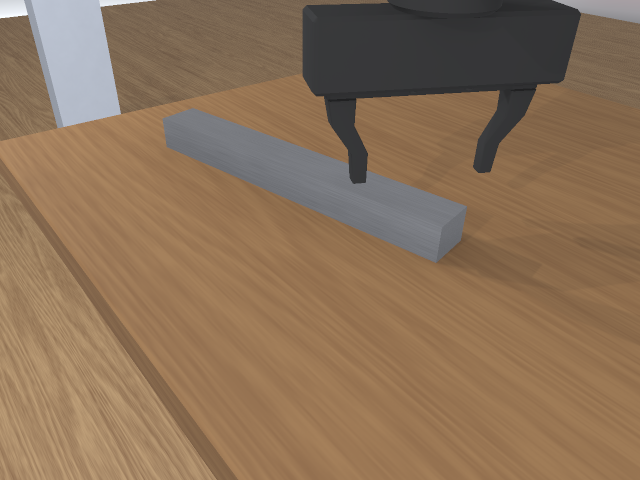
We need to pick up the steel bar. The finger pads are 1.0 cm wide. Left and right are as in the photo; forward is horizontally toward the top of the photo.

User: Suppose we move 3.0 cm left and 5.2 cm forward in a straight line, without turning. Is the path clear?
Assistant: Yes.
